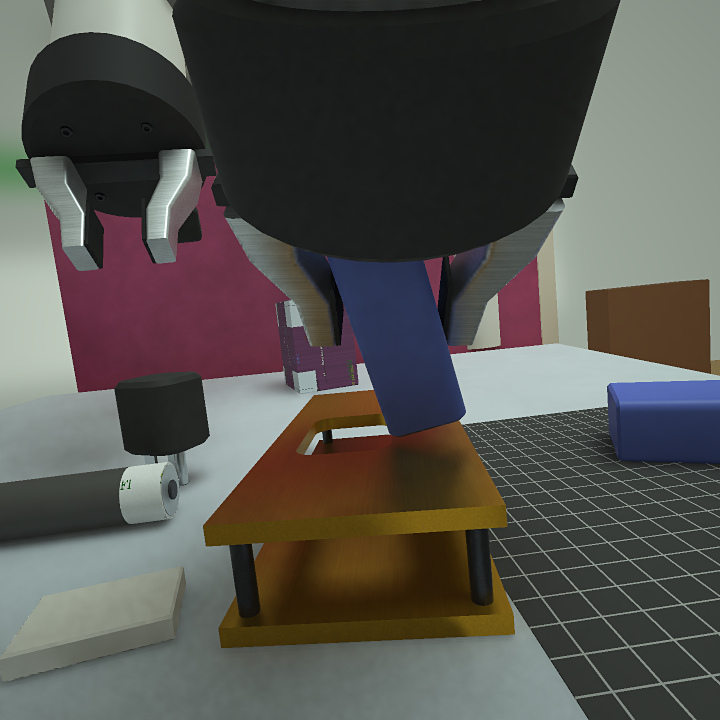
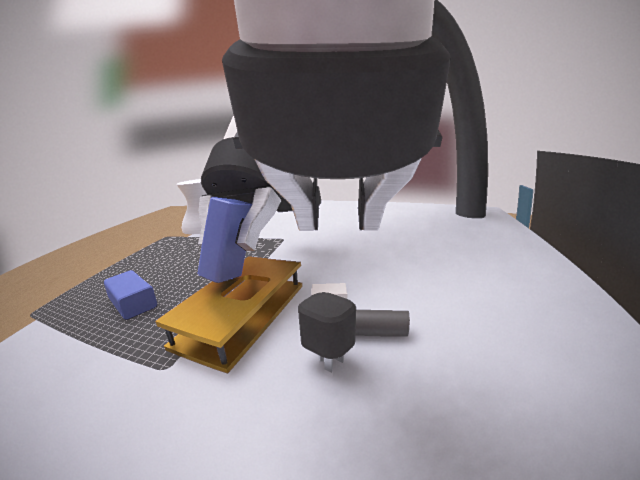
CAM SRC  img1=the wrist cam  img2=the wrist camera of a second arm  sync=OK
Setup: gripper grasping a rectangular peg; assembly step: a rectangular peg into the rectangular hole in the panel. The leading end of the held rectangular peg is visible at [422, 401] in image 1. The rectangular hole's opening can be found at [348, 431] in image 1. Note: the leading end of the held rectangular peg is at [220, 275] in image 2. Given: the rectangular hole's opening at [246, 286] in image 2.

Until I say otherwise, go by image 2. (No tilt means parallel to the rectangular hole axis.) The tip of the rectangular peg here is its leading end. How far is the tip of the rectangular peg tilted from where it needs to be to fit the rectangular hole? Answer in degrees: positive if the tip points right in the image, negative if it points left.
-18°
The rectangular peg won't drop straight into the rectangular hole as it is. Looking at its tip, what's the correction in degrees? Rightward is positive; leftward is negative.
+18°
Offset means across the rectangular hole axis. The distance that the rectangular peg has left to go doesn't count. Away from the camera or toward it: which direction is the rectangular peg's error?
Away from the camera.
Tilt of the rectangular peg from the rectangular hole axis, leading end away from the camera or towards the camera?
towards
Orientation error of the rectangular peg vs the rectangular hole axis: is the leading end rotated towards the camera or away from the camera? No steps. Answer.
towards
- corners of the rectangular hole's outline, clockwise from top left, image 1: [316, 419], [392, 412], [391, 448], [292, 456]
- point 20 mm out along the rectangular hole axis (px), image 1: [342, 375]
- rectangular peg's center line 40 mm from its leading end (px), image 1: [388, 293]
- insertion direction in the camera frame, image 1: [0.10, 0.99, 0.12]
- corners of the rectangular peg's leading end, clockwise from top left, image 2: [197, 274], [222, 268], [241, 275], [217, 283]
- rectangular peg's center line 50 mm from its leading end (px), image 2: [229, 222]
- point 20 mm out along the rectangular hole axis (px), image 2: [243, 265]
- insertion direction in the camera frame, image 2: [0.04, 0.95, 0.31]
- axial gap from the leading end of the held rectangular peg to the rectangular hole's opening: 8.1 mm
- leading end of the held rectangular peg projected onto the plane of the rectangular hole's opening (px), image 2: [221, 283]
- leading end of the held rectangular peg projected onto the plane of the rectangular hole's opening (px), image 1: [424, 423]
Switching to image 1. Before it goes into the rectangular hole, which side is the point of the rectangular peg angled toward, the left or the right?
It's angled toward the right.
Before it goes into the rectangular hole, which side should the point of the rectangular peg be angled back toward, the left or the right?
It should be angled back toward the left.
